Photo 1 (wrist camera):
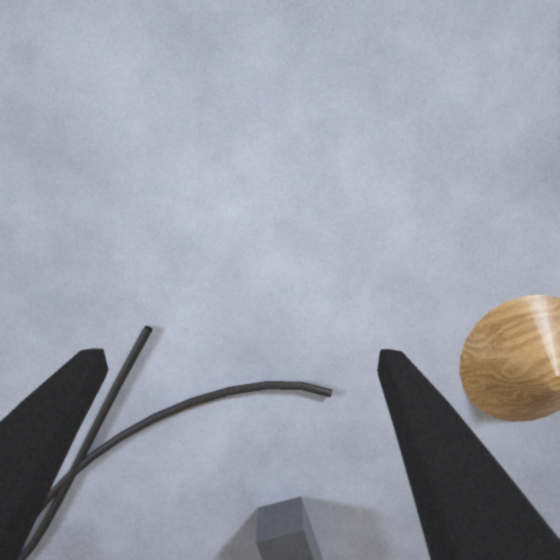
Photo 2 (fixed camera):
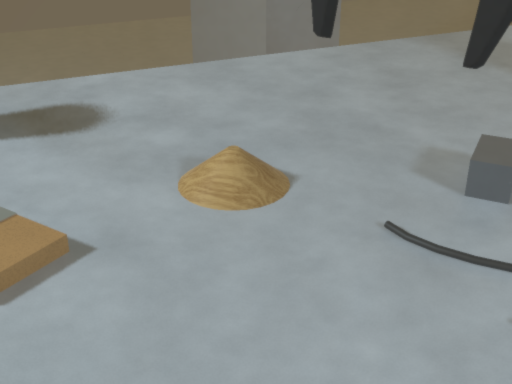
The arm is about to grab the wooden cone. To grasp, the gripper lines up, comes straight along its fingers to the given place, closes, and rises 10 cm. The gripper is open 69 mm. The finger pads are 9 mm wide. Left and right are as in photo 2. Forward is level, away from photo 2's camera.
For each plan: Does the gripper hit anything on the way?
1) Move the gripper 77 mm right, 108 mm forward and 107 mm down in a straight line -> No.
